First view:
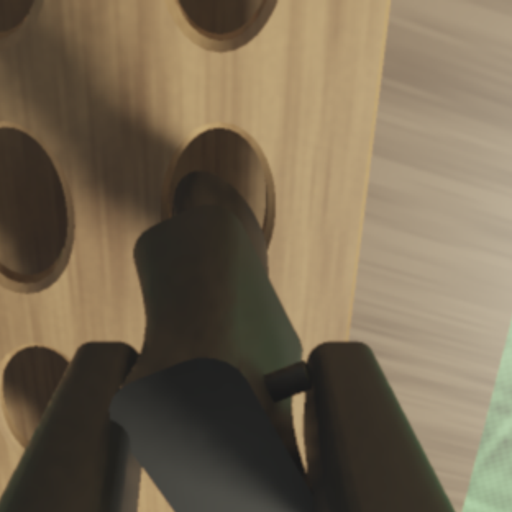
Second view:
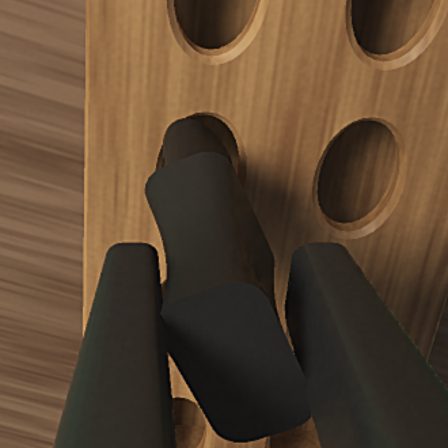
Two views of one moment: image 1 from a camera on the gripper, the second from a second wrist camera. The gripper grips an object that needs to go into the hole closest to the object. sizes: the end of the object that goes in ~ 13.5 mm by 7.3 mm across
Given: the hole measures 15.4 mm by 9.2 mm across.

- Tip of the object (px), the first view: [221, 232]
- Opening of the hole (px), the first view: [218, 213]
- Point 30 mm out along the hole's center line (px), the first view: [233, 410]
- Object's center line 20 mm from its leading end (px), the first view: [221, 354]
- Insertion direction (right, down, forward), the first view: [-0.04, -0.66, 0.75]
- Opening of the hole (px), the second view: [200, 175]
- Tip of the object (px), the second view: [198, 164]
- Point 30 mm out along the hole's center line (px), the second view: [221, 355]
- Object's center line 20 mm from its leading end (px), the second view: [219, 269]
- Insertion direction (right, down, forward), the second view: [0.04, -0.55, 0.84]
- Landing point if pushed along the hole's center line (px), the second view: [198, 162]
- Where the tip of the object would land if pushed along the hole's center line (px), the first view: [221, 230]
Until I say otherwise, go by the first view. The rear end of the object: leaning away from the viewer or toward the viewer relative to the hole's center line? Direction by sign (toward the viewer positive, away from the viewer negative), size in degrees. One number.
-0.4
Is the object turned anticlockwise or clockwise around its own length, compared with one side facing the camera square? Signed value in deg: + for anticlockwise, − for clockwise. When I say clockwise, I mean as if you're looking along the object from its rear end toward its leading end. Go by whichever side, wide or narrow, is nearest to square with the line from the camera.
25.8
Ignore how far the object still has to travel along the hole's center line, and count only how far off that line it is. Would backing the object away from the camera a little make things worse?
Yes
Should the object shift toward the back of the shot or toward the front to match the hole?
Toward the front
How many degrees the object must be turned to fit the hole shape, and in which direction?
26.5° clockwise
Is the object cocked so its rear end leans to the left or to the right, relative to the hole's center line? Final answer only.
Left
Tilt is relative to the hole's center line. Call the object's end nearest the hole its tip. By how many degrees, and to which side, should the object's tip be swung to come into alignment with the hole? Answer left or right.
2.2 degrees, left
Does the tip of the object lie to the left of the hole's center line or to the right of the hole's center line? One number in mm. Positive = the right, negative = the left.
0
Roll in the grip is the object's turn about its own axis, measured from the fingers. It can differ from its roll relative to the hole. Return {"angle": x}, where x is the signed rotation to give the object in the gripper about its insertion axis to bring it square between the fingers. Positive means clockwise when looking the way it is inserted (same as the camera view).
{"angle": 25.5}
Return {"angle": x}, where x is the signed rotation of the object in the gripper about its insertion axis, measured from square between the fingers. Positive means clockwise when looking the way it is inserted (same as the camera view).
{"angle": -25.5}
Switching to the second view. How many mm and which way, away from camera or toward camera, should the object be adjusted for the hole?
2 mm away from the camera.
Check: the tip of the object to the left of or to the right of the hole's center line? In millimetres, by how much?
0 mm
